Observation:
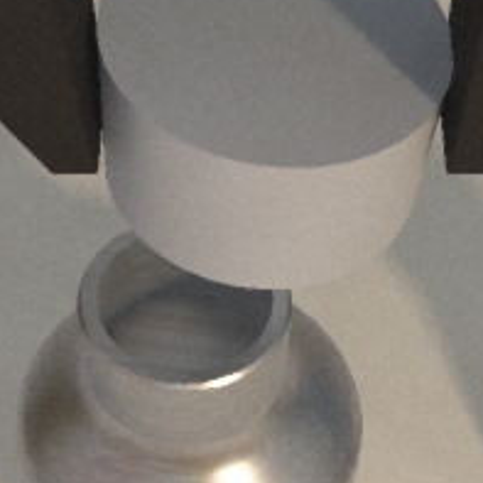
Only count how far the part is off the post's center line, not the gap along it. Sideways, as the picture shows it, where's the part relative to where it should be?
Too far right
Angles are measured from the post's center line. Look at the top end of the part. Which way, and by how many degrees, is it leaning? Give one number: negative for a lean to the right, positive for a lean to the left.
-3°
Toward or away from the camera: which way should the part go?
Away from the camera
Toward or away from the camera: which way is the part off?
Toward the camera
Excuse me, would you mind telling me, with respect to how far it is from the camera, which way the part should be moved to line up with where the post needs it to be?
Farther from the camera
